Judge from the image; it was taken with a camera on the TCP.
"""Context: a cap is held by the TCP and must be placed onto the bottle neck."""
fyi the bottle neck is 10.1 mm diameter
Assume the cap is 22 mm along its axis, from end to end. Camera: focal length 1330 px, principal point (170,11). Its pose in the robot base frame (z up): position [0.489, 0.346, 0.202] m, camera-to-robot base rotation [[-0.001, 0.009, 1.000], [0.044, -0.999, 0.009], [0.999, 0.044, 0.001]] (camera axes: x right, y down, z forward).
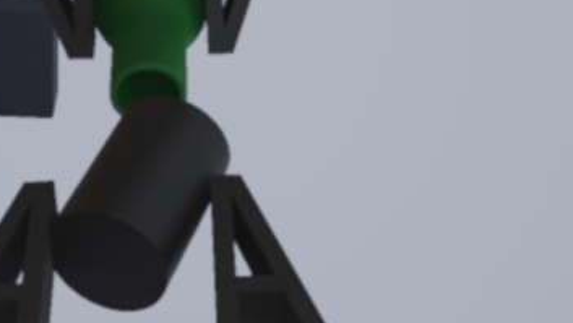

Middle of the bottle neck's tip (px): (148,95)
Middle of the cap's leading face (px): (175,142)
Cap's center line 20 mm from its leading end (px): (112,251)
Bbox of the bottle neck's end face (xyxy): [109, 63, 187, 126]
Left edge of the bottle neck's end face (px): (109,95)
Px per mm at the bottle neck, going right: 7.8
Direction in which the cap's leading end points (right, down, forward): [0.35, -0.53, 0.77]
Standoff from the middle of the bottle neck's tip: 9.2 mm
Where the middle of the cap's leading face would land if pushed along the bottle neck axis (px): (174,97)
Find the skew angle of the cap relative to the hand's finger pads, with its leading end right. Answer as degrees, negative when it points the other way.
20.8
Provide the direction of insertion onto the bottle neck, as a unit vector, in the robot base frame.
[0.83, 0.56, -0.03]
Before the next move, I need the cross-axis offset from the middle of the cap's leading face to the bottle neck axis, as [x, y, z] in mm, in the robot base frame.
[-0.2, 0.1, -3.3]
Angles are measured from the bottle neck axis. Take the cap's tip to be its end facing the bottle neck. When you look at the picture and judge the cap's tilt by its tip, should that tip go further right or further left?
The tip should go further left.
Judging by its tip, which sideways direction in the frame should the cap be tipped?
Left
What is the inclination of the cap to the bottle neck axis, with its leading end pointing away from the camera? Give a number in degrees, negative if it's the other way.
-1.1
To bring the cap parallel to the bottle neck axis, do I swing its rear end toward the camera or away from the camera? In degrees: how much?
Toward, 1.1°
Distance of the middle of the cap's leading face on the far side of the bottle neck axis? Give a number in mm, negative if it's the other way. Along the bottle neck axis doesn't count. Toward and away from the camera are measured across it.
0.3
